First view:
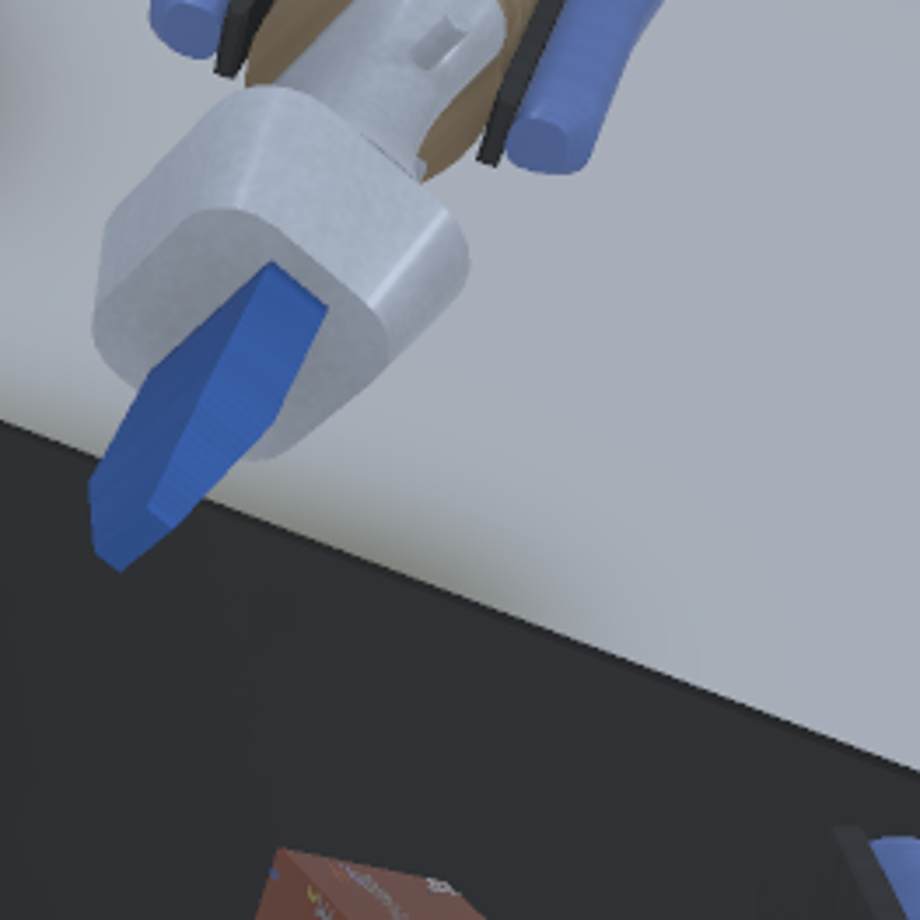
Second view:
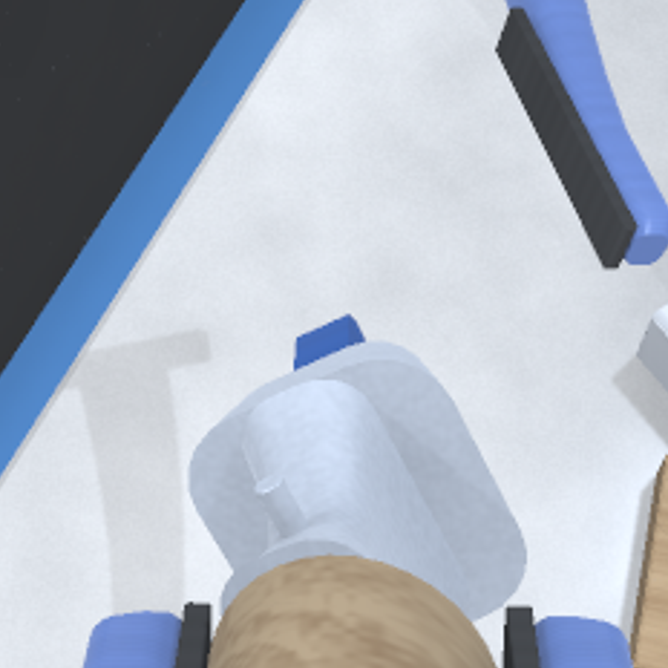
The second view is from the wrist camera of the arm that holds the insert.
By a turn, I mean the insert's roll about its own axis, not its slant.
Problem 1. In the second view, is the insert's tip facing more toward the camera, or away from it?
Away
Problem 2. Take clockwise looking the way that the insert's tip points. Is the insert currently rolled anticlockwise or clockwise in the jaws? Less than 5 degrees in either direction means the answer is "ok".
Anticlockwise
